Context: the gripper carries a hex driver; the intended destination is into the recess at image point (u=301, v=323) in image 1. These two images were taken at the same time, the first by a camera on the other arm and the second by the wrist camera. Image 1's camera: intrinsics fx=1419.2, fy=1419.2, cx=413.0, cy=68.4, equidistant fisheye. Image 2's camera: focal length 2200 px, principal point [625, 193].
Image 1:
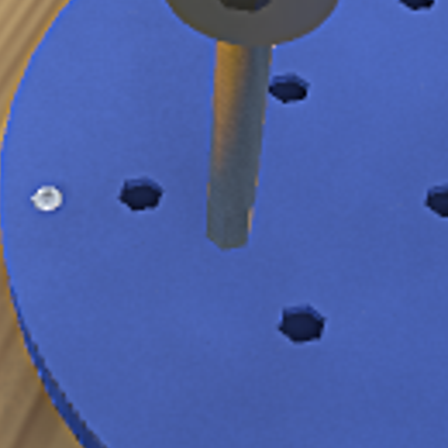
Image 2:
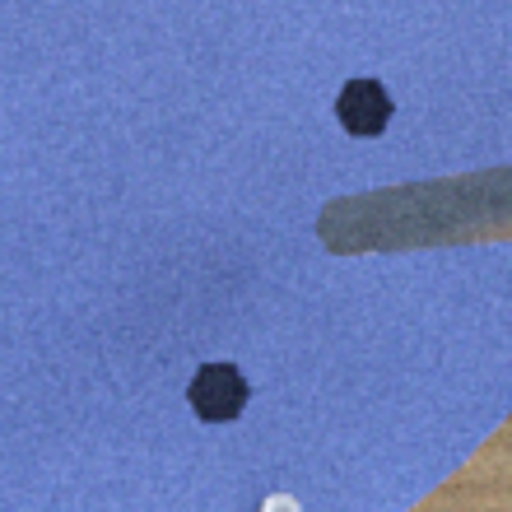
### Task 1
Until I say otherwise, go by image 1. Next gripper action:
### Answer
Swing the hex driver's back end 7.5° away from the camera, pivoting on its leading end. Shift the hex driver 11.0 mm right and 8.3 mm towards the camera. Then slide it straight in.
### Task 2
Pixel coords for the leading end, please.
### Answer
[228, 232]
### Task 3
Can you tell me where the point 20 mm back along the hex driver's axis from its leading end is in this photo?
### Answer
[235, 151]
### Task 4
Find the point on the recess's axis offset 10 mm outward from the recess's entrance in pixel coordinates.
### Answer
[305, 281]
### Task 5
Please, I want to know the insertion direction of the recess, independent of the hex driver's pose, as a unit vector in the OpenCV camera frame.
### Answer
[-0.11, 0.71, 0.69]
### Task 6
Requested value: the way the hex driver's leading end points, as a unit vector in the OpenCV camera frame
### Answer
[-0.15, 0.61, 0.78]
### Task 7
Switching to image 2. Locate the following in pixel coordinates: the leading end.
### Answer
[342, 227]
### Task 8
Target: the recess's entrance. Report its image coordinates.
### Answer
[364, 107]
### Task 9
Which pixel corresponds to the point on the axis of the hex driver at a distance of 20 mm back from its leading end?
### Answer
[435, 213]
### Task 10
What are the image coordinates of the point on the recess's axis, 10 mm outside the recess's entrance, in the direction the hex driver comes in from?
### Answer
[397, 102]
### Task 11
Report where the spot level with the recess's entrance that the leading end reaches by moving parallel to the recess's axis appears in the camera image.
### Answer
[313, 227]
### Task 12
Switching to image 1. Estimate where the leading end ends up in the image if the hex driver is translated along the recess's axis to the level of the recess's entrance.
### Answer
[227, 272]
